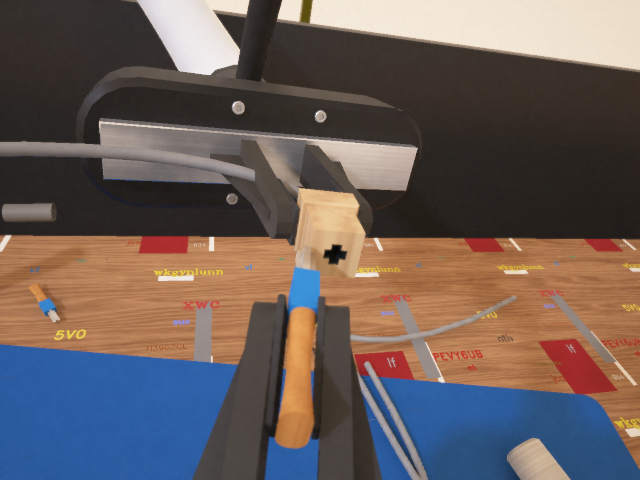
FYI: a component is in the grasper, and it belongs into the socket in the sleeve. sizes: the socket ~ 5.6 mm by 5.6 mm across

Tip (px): [306, 253]
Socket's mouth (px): [335, 254]
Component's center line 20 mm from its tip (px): [302, 303]
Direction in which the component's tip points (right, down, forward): [0.01, -0.49, 0.87]
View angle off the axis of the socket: 32°
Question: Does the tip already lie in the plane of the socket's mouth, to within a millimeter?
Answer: Yes
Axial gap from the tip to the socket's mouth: 0.6 mm
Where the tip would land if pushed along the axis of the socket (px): [305, 252]
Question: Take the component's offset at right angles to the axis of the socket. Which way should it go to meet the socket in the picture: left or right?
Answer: Right
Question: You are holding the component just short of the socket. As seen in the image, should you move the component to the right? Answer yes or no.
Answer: Yes
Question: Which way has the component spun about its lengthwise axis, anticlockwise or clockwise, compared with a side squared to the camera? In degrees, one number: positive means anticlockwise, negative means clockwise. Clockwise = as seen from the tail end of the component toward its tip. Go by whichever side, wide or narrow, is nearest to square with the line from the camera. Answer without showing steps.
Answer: -7
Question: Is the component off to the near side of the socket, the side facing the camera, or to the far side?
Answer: near
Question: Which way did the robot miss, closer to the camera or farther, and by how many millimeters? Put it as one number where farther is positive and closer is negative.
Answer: -2.9 mm
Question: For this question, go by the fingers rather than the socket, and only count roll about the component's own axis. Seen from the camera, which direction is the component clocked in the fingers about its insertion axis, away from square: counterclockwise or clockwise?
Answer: clockwise
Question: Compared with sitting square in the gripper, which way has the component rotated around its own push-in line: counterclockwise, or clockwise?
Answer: It has rotated clockwise, by 9 degrees.
